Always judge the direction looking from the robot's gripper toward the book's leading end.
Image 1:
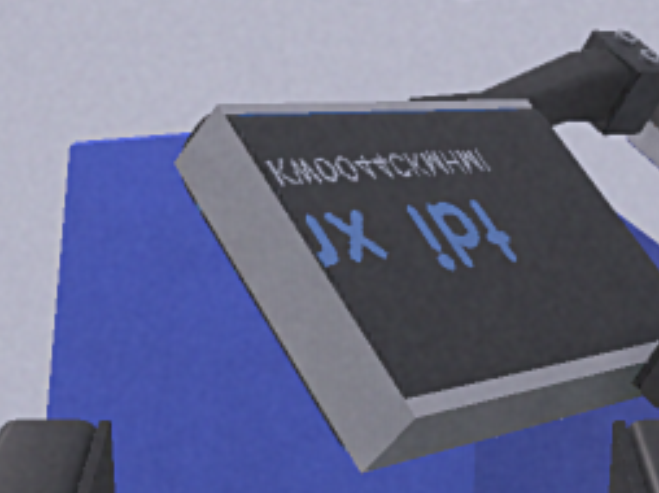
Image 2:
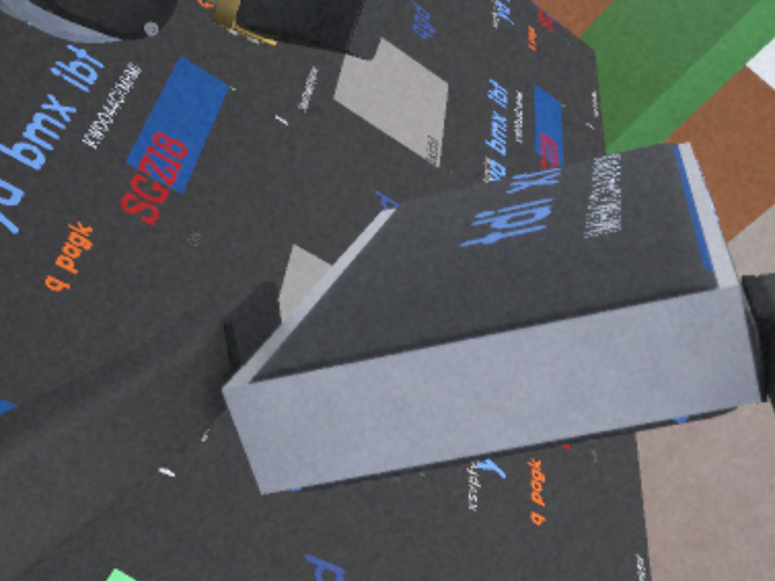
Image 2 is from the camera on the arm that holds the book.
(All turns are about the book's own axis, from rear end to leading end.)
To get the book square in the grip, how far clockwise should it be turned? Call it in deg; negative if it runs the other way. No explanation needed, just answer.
11.6

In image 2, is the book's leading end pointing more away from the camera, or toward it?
away
